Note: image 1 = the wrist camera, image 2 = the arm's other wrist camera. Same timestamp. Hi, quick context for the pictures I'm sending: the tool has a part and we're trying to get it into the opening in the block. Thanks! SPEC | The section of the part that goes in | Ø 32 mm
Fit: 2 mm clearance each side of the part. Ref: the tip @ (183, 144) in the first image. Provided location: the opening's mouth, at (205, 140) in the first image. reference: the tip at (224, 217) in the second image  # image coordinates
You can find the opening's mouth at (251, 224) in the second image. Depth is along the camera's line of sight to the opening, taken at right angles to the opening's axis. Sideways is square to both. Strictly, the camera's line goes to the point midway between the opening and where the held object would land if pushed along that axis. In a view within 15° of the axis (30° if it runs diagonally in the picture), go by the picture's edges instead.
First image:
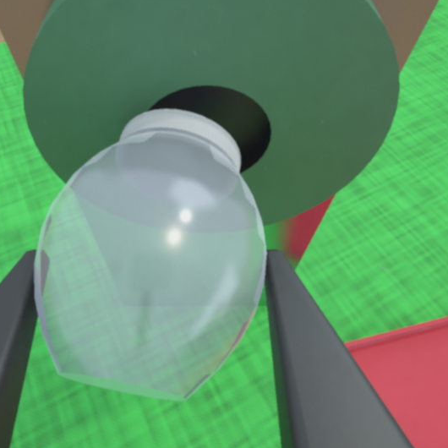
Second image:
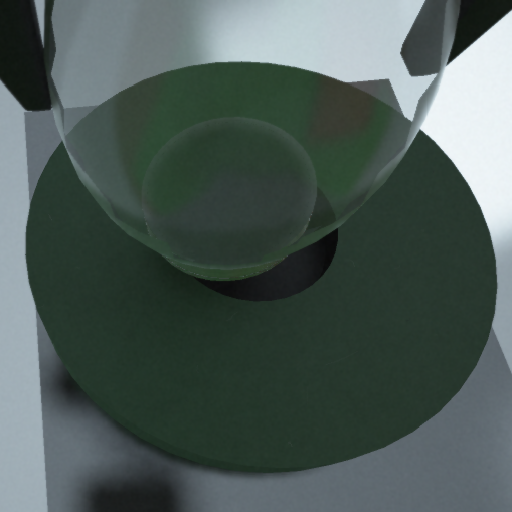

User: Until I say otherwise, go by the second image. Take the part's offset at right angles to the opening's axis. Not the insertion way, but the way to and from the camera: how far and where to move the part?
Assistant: 2.2 mm farther from the camera
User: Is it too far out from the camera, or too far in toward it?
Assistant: Too far in toward the camera, 2.2 mm.
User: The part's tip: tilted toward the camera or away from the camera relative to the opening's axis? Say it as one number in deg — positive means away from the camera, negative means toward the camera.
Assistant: 7
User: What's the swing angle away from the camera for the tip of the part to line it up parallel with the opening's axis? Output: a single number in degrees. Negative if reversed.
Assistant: -7
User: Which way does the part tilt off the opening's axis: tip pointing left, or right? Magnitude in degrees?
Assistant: 7° right
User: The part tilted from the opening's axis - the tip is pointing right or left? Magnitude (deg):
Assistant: 7° right
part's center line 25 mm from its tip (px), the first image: (163, 223)
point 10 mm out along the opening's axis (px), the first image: (205, 168)
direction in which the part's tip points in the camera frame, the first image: [0.17, -0.85, 0.50]
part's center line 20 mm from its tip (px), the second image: (228, 148)
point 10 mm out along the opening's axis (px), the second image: (264, 191)
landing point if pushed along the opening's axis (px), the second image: (222, 224)
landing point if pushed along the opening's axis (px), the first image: (183, 138)
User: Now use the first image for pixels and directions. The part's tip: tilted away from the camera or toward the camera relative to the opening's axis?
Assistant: toward
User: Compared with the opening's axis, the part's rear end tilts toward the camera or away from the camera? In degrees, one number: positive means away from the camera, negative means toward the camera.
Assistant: 3
